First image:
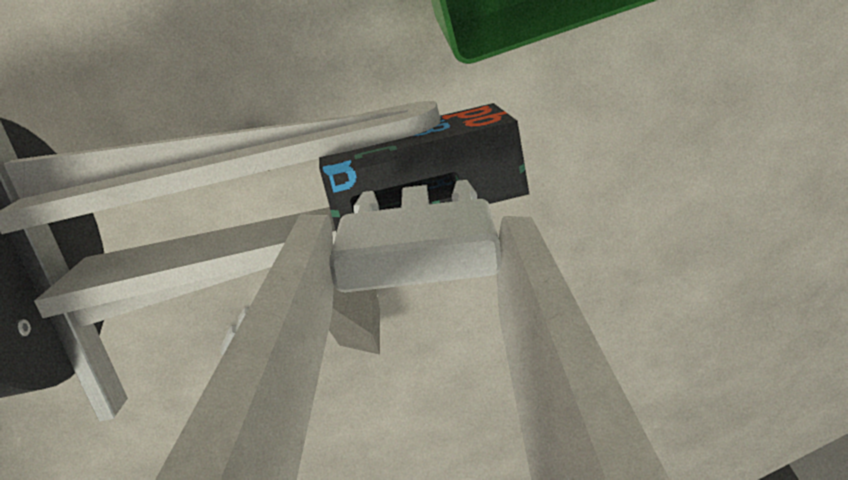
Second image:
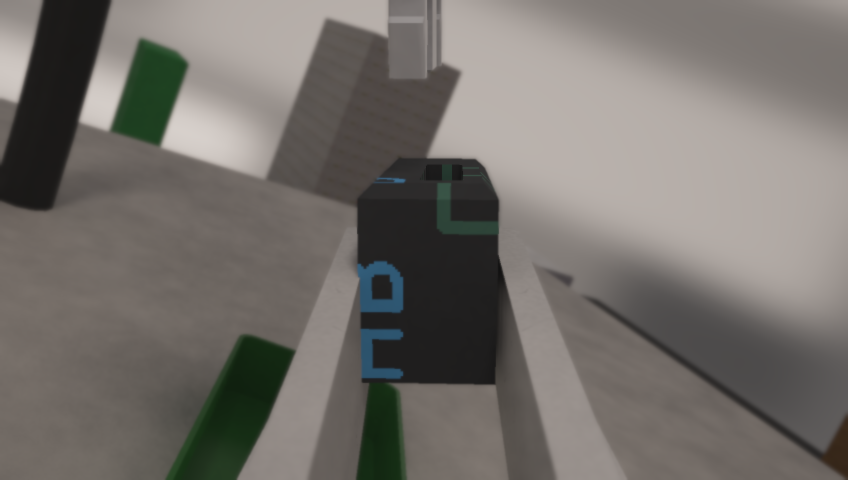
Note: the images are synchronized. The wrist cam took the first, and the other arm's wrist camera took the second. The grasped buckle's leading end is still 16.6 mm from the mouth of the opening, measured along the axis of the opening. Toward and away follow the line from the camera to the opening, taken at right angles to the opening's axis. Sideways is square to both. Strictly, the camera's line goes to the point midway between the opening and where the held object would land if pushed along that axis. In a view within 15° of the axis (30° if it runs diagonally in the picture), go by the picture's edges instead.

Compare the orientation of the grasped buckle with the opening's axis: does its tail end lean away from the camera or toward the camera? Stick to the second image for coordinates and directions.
Toward
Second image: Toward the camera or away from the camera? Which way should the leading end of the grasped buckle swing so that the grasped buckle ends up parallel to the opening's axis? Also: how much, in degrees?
Toward, 7 degrees
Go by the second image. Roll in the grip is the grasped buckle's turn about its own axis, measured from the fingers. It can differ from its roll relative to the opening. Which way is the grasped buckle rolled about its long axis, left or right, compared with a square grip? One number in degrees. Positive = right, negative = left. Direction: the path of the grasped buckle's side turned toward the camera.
8
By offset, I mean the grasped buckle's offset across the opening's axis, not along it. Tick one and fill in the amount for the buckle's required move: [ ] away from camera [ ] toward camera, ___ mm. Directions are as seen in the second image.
Toward camera, 2 mm
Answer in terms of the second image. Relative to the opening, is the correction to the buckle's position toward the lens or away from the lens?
Toward the lens
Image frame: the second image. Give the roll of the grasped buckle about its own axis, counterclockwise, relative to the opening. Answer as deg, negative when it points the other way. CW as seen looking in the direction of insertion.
-5
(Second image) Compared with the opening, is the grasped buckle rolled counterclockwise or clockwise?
Clockwise
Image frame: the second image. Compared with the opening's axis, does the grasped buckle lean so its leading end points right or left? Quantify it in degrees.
0 degrees
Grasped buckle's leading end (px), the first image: (416, 197)
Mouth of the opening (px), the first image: (406, 195)
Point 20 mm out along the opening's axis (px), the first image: (416, 220)
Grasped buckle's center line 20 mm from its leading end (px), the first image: (415, 227)
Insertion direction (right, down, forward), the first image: [-0.15, -0.34, 0.93]
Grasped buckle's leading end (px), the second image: (417, 71)
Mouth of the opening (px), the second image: (443, 171)
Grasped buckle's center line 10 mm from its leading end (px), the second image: (417, 8)
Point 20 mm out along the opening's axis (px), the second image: (444, 49)
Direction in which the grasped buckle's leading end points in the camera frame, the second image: [0.00, 0.95, 0.31]
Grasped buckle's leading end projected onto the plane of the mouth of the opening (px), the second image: (417, 170)
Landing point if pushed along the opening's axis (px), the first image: (408, 178)
